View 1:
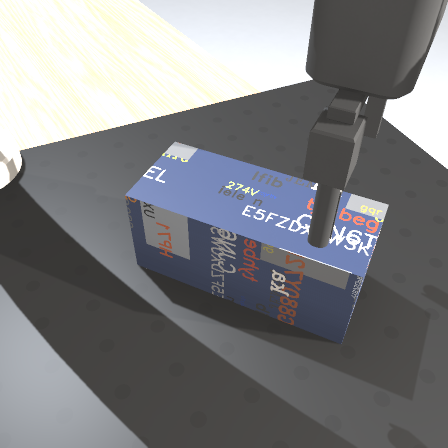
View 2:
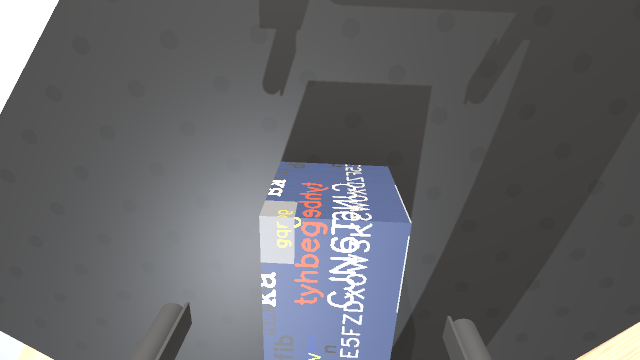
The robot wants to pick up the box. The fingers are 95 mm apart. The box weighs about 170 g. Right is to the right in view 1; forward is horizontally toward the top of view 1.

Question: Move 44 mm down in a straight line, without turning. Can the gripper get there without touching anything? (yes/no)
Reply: yes
